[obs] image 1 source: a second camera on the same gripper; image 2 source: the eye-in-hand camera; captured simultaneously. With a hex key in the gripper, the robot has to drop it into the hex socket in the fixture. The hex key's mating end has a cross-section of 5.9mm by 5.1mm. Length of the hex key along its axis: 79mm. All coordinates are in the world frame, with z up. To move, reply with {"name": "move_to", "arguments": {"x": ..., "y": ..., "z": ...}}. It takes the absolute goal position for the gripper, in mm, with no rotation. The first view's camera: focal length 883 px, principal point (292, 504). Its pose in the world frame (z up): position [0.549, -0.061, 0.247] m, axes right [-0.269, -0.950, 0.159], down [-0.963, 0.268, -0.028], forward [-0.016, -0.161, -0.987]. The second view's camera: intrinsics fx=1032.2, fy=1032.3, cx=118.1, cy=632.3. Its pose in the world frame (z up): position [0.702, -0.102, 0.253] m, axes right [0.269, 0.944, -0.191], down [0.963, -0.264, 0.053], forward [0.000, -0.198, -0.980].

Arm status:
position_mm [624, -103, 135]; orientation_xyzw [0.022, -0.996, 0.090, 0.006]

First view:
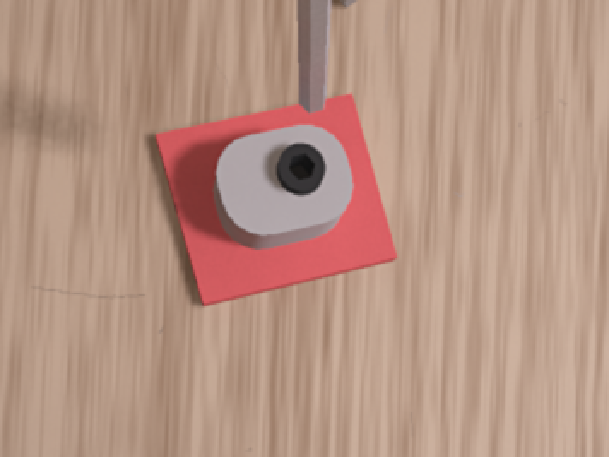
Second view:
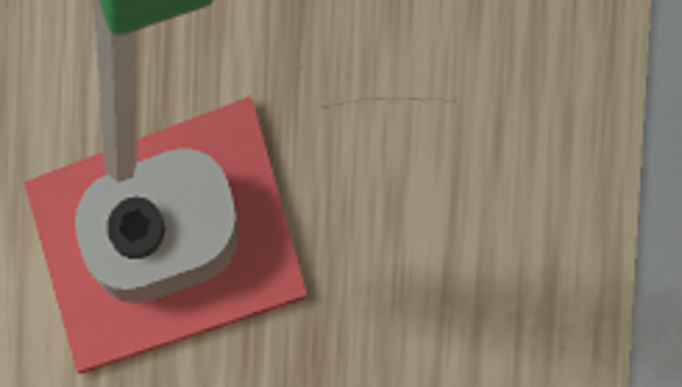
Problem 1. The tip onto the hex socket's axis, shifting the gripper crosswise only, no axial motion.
{"name": "move_to", "arguments": {"x": 623, "y": -106, "z": 135}}
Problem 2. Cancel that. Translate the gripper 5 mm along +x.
{"name": "move_to", "arguments": {"x": 629, "y": -103, "z": 135}}
